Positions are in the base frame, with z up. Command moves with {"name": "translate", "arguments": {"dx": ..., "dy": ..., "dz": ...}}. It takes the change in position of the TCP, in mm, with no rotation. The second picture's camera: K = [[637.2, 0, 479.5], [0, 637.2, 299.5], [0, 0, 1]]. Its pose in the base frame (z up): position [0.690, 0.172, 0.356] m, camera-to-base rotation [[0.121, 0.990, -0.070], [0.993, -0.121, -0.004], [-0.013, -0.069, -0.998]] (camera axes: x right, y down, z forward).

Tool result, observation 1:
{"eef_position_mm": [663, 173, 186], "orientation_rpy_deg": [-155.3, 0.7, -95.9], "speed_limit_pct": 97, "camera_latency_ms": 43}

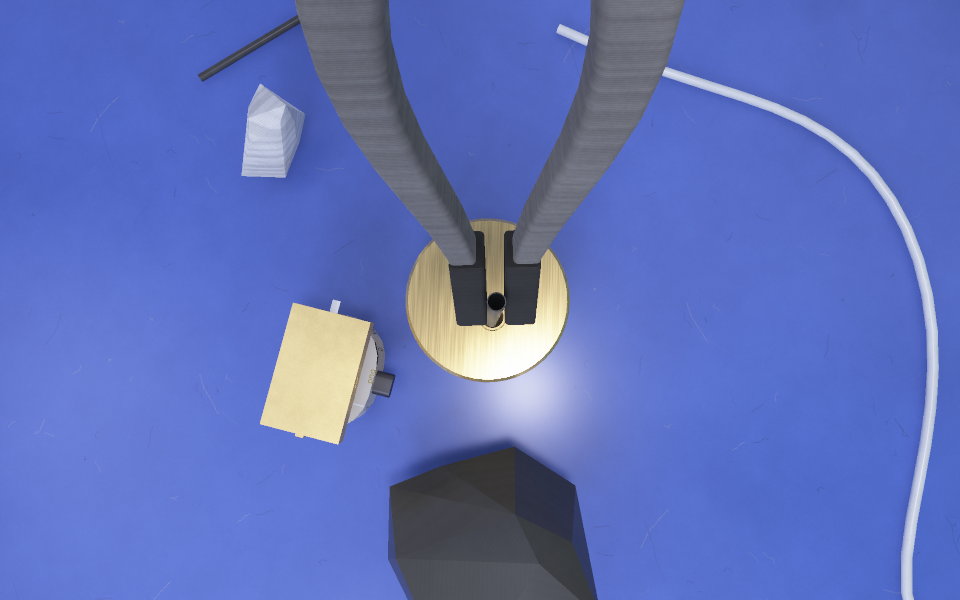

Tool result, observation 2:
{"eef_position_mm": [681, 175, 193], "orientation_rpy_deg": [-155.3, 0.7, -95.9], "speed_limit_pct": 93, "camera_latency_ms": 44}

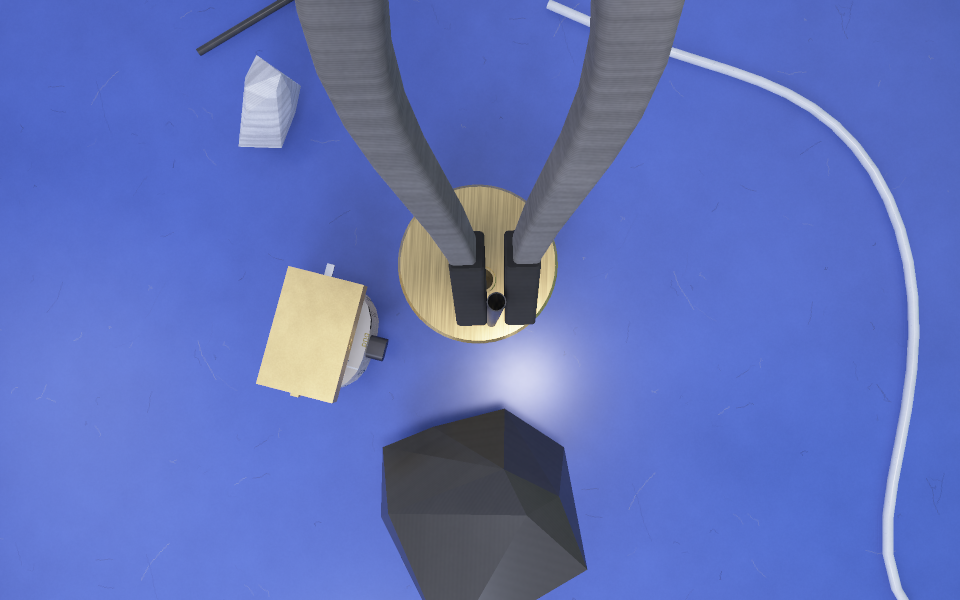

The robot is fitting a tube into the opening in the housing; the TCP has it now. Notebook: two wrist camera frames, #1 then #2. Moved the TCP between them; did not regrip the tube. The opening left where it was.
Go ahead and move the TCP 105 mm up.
{"name": "translate", "arguments": {"dx": 0, "dy": 0, "dz": 105}}
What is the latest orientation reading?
[-155.3, 0.7, -95.9]
